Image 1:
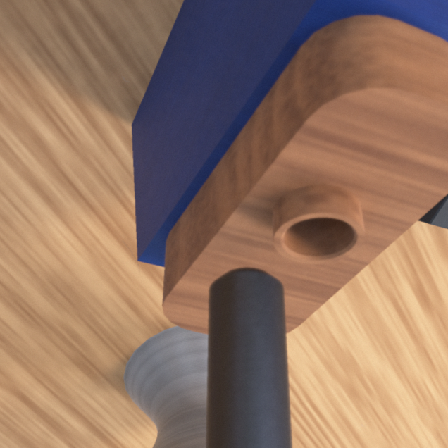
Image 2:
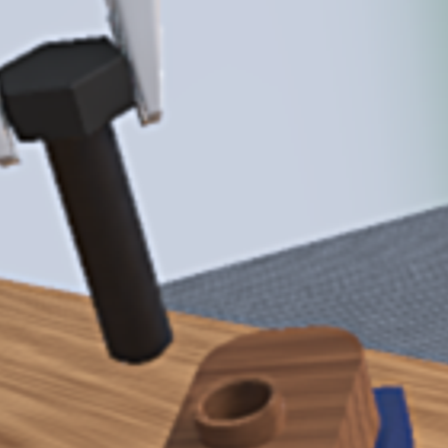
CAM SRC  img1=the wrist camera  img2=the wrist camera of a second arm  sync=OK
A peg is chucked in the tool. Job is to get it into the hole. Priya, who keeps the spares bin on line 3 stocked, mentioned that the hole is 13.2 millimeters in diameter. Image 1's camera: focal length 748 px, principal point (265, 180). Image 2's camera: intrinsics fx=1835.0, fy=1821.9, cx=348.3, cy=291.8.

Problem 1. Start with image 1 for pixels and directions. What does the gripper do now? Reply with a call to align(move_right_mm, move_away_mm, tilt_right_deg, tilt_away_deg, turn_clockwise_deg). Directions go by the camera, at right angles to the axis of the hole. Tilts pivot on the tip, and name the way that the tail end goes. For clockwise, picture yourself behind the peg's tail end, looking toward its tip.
align(13.3, 6.9, 0, 0, 0)
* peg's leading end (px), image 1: (246, 280)
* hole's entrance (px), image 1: (319, 239)
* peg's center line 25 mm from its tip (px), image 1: (248, 427)
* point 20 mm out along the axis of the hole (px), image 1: (328, 338)
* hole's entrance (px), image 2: (235, 399)
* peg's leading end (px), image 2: (143, 352)
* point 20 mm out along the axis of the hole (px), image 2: (210, 308)
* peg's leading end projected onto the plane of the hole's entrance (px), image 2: (159, 405)
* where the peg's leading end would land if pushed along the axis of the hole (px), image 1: (245, 222)
